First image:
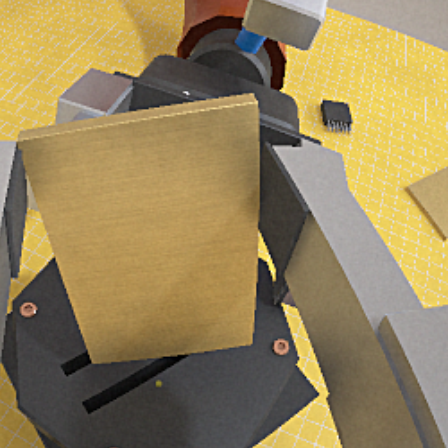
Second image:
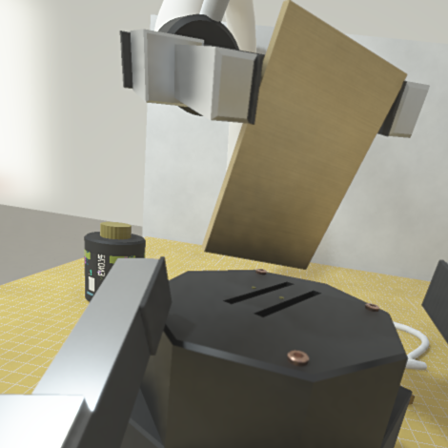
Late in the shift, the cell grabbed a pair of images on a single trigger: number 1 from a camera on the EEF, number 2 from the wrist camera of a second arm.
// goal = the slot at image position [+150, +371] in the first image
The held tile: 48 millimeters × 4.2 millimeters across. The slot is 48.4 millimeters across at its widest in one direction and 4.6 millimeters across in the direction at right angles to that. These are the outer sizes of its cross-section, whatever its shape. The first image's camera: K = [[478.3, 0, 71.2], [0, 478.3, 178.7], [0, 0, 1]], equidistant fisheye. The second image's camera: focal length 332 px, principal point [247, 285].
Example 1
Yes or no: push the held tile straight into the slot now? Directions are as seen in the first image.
No. Swing the held tile's top 11 deg right and 13 deg toward the camera, pivoting on its leading end. Twist it 29 deg counterclockwise, as seen from its top. Move the held tile 5.2 mm left and 3.2 mm toward the camera. Then push it straight in.
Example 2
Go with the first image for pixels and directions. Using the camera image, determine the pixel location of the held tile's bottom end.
[171, 350]
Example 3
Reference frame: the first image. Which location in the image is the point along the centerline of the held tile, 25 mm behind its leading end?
[164, 297]
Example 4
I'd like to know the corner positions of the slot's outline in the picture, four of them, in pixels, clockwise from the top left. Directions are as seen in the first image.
[81, 402], [206, 328], [214, 339], [88, 414]
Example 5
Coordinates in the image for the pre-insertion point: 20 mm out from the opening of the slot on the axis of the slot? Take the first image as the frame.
[153, 351]
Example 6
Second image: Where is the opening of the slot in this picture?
[262, 291]
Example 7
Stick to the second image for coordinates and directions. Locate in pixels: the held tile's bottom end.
[257, 259]
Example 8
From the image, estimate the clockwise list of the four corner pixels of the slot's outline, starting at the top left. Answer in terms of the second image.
[222, 300], [286, 281], [294, 284], [231, 304]
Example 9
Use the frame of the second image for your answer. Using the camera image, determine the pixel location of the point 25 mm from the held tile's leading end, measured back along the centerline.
[281, 203]
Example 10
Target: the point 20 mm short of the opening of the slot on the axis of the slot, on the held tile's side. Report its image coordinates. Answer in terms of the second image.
[269, 246]
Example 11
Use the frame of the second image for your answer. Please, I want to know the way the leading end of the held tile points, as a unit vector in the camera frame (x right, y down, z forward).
[-0.35, 0.81, 0.46]
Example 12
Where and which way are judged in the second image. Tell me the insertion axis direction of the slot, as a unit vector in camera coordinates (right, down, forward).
[-0.13, 0.94, 0.30]
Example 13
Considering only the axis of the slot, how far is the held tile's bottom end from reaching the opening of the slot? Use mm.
14.8 mm
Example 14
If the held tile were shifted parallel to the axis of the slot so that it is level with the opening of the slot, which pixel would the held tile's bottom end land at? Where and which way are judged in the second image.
[252, 293]
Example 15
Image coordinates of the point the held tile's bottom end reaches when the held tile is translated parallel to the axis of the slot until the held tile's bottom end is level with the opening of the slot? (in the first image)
[167, 365]
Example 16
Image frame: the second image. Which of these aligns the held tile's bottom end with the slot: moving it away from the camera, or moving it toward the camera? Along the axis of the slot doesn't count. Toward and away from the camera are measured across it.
away
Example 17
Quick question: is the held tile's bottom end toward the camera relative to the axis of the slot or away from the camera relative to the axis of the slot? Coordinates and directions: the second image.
toward
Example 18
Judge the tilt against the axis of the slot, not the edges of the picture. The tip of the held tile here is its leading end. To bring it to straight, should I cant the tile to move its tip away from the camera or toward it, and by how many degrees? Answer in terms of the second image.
Tip toward the camera, 11°
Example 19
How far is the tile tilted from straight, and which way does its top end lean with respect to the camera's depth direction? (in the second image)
11 degrees, top end toward the camera
